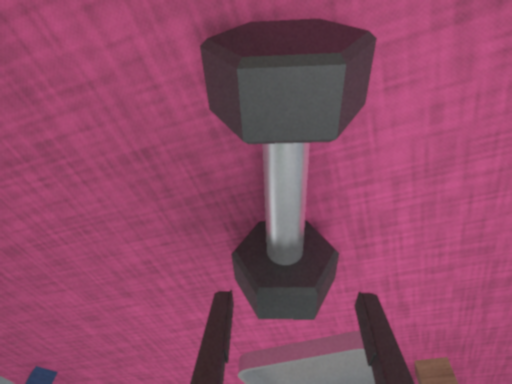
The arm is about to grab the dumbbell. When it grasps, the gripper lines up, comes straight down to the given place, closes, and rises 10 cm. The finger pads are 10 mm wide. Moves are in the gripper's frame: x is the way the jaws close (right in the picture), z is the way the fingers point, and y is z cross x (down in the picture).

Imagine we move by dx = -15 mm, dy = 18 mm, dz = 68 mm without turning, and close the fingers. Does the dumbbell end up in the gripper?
No.

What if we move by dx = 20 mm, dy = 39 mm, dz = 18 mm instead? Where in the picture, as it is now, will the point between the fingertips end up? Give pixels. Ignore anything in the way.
(327, 310)
